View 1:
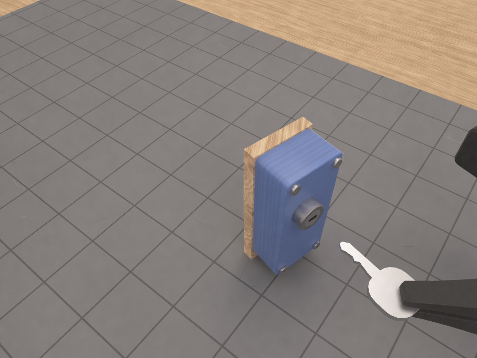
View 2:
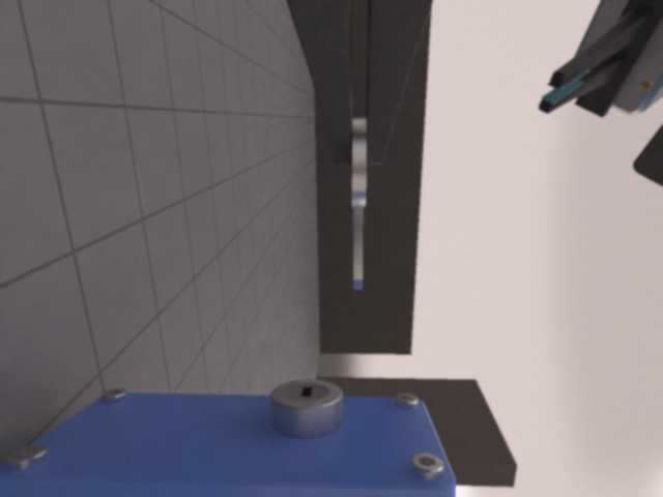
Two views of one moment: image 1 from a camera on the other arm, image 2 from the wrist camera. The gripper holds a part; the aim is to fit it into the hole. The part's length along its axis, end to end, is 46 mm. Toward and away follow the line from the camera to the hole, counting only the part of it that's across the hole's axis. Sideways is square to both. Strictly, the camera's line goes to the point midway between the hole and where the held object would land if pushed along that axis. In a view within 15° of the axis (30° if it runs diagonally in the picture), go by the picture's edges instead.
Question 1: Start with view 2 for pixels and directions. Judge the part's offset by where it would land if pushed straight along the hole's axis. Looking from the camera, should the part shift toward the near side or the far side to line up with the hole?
Near side
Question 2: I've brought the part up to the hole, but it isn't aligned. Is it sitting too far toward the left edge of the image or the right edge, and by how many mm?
The right edge, 13.7 mm
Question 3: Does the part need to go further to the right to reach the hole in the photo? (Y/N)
N
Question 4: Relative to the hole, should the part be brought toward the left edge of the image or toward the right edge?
It should be brought toward the left edge.
